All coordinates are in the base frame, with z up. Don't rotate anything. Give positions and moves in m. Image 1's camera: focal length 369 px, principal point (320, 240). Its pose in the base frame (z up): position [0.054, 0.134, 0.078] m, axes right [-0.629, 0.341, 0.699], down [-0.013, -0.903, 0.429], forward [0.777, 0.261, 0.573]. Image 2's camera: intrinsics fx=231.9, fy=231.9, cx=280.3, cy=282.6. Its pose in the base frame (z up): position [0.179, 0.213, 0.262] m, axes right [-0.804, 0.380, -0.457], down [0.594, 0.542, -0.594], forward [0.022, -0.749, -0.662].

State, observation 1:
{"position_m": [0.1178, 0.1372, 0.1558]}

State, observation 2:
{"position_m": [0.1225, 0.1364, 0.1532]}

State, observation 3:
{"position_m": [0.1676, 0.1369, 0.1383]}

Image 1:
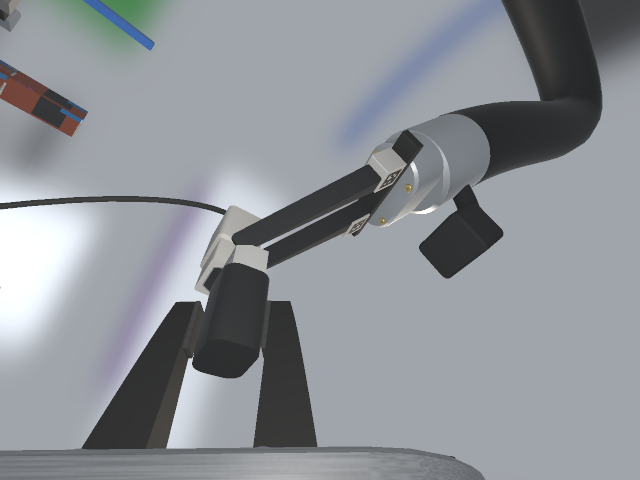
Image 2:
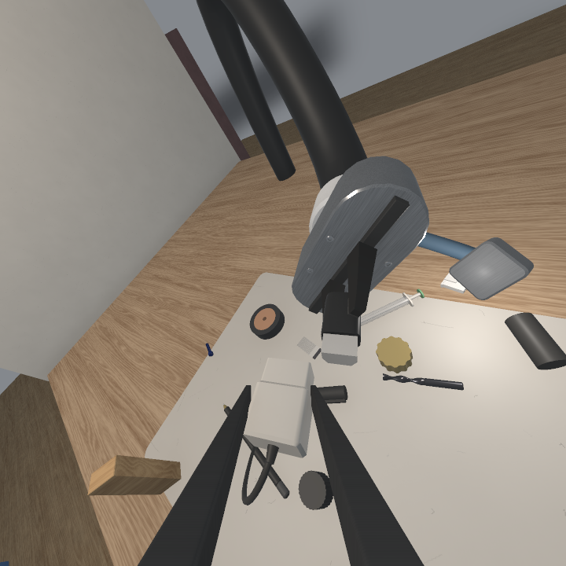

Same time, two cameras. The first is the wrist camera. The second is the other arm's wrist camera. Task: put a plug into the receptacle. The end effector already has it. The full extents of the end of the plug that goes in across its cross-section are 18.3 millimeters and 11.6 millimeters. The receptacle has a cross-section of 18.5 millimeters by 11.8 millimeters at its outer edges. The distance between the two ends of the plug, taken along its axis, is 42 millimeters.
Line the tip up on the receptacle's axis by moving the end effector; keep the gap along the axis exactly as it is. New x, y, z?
[0.1872, 0.1218, 0.1427]
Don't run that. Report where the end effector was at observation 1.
[0.1178, 0.1372, 0.1558]
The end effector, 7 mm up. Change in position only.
[0.0000, 0.0000, 0.0070]
